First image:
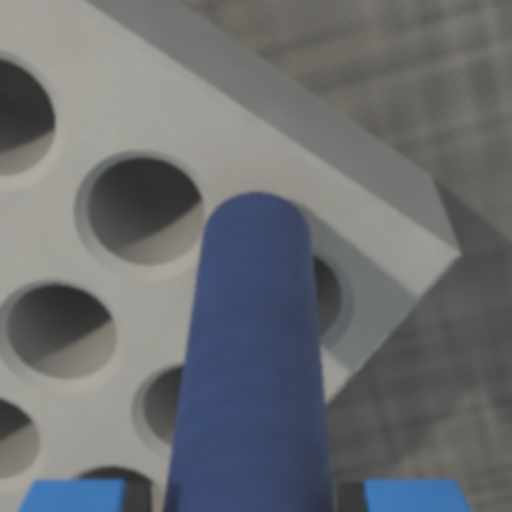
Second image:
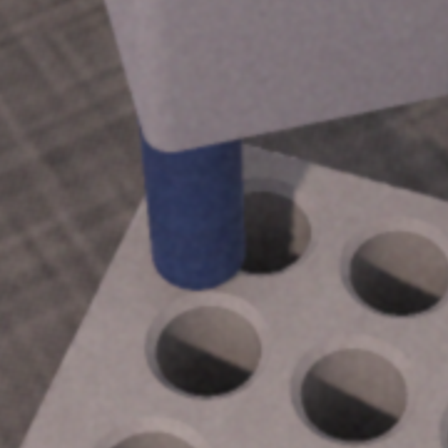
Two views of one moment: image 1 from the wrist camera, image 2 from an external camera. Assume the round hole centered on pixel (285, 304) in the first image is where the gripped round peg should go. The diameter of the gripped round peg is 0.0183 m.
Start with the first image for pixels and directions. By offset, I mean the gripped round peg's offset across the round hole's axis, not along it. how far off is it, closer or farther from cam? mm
closer, 14.0 mm
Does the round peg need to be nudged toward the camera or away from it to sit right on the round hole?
Away from it
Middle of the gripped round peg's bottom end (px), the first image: (256, 242)
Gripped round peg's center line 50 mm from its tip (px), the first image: (251, 418)
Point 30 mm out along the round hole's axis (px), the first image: (288, 401)
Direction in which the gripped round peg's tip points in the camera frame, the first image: [0.02, -0.47, 0.88]
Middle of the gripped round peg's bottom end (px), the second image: (198, 251)
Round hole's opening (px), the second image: (260, 226)
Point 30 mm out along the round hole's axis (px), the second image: (259, 133)
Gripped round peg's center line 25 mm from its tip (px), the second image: (193, 175)
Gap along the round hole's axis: 3.6 mm
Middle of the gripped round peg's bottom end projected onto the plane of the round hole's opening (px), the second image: (198, 262)
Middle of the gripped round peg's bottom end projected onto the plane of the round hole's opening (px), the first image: (257, 233)
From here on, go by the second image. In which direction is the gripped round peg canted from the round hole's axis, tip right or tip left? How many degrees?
0 degrees
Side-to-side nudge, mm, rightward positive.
12.5 mm
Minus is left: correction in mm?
12.5 mm
